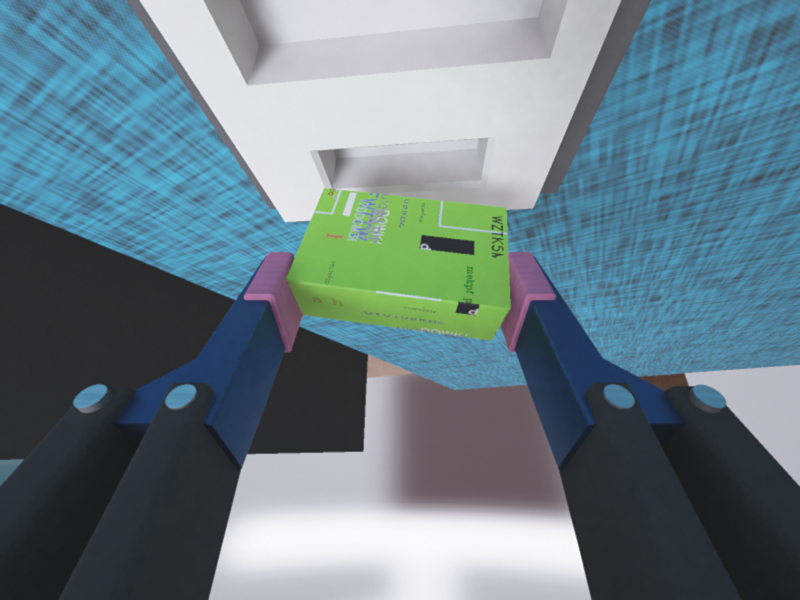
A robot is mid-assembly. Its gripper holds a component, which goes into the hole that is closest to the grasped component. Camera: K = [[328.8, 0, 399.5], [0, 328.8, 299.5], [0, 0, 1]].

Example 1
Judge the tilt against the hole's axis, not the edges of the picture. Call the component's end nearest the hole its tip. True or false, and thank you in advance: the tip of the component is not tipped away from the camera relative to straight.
False
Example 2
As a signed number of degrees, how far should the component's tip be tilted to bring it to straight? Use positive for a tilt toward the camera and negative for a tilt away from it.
+9°
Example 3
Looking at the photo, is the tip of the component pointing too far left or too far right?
It's pointing too far right.
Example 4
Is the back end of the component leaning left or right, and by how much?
Left, 8°
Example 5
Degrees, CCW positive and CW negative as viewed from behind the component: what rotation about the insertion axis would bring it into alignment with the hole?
5°
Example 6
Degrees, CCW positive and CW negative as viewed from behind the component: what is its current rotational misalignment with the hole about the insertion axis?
-5°
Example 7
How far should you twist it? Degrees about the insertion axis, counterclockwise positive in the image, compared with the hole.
+5
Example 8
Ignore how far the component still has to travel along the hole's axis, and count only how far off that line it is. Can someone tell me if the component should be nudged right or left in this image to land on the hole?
It should be nudged left.
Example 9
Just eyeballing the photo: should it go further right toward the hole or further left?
It should go further left.
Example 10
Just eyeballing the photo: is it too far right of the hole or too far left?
It's too far right.
